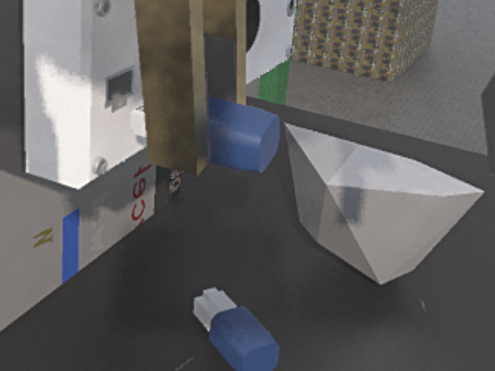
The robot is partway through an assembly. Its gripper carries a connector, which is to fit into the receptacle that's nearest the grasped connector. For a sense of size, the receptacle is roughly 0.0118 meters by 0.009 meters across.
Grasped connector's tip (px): [141, 112]
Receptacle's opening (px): [119, 86]
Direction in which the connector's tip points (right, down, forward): [-0.92, -0.23, 0.31]
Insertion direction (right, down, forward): [-0.91, -0.24, 0.35]
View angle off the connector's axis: 63°
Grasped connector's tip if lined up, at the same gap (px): [141, 92]
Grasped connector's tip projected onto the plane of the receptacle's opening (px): [119, 106]
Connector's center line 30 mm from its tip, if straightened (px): [240, 139]
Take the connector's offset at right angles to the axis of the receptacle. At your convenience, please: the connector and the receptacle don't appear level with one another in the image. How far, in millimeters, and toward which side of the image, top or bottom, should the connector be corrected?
Toward the top, 5.3 mm
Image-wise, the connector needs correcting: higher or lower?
Higher
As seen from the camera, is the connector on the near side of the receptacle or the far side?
far
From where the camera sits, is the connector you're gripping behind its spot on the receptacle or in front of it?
Behind
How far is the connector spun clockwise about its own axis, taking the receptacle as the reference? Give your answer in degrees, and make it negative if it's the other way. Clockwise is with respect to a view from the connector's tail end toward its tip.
-13
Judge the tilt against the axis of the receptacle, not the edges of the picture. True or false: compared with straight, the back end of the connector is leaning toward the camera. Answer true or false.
false
